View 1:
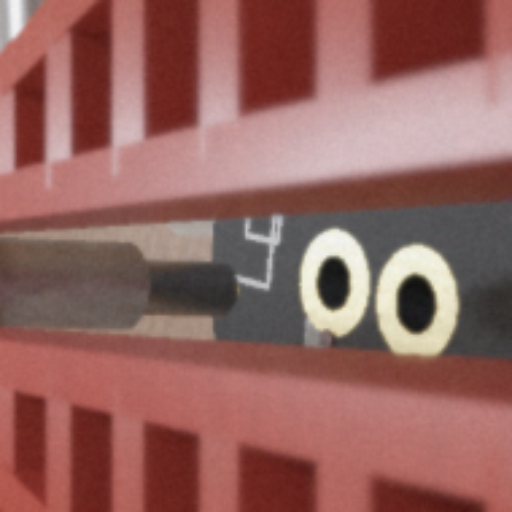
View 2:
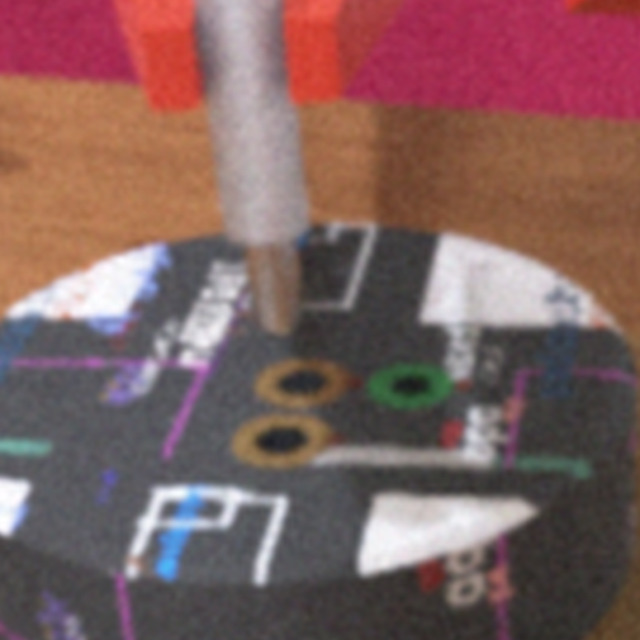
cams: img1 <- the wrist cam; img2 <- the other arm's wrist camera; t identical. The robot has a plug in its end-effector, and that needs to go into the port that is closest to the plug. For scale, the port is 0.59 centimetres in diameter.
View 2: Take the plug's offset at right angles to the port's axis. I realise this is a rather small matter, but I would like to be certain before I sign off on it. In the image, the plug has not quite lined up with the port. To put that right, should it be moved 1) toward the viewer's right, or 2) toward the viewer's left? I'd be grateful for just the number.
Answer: 2
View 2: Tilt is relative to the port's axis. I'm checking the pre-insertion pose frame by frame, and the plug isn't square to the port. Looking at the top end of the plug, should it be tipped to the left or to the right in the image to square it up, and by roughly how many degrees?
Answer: To the right, about 2°
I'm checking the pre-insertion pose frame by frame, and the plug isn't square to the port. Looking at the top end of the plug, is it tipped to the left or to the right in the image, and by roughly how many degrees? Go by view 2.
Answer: To the left, about 2°
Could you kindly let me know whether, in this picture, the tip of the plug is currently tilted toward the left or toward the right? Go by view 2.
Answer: The tip is tilted toward the right.
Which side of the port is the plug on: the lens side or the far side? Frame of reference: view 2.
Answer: the far side
